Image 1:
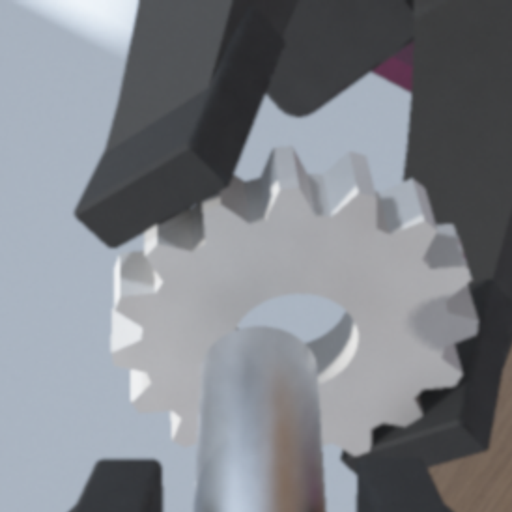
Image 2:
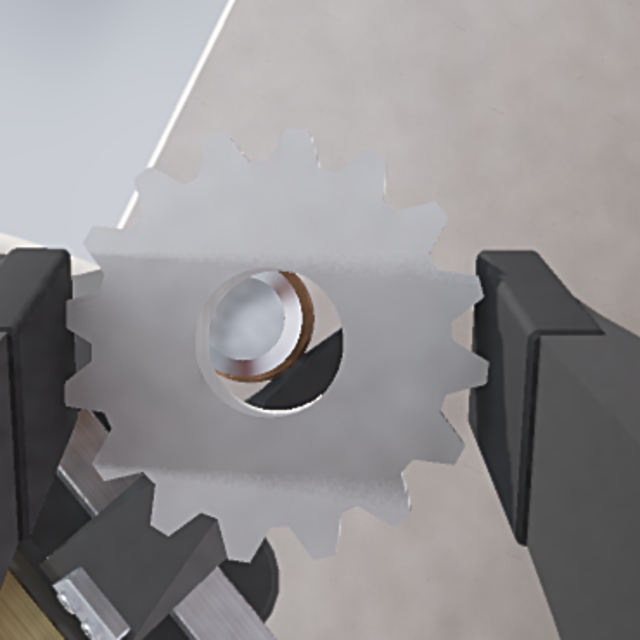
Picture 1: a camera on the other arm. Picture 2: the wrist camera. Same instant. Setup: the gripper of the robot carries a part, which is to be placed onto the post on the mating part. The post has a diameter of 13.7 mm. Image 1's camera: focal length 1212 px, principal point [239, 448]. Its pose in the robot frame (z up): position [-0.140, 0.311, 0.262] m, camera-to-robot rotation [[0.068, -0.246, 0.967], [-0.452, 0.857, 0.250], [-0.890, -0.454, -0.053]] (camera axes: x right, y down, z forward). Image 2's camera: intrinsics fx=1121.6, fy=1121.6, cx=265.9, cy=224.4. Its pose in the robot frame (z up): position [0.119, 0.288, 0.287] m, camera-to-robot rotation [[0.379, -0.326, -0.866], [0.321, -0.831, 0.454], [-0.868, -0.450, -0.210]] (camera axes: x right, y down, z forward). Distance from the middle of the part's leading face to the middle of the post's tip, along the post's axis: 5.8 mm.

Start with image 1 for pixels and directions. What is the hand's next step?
Swing the part's back end 4 degrees right and 5 degrees away from the camera, pivoting on its leading end. Move the part 4.4 mm left and 1.5 mm toward the camera. Then slide it straight on.

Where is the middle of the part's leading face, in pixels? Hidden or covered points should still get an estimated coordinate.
[294, 343]

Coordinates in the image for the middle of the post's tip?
[259, 363]

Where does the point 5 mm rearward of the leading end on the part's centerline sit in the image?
[291, 317]

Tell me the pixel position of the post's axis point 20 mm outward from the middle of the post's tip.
[258, 270]

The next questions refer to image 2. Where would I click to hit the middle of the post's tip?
[243, 318]

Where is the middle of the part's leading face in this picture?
[277, 340]

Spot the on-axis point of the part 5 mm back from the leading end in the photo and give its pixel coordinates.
[272, 341]

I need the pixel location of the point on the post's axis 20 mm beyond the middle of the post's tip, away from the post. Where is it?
[238, 318]

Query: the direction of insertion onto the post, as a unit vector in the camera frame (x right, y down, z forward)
[0.01, 0.08, 1.00]

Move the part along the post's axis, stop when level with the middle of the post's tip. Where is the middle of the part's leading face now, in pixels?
[276, 339]

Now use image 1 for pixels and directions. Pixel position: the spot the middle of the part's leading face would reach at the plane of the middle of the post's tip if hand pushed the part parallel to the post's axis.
[296, 372]

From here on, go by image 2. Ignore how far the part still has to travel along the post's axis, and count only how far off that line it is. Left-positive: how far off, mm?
-3.9 mm
